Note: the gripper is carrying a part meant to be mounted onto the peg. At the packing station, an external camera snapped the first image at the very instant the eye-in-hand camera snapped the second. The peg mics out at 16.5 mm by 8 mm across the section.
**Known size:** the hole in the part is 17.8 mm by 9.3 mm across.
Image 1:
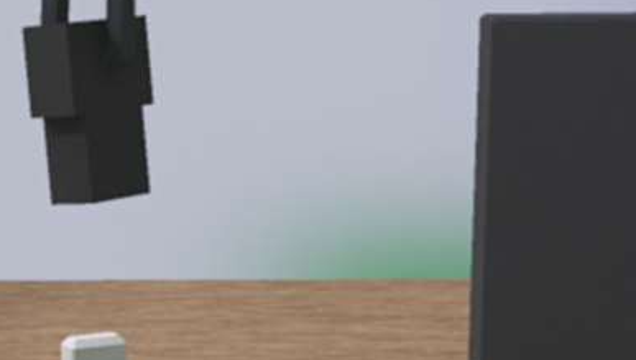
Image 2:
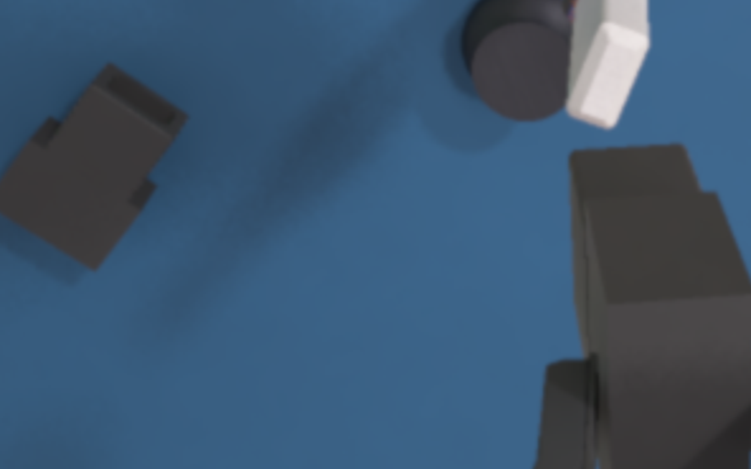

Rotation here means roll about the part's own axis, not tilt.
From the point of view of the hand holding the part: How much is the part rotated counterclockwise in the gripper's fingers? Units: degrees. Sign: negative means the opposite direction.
-2
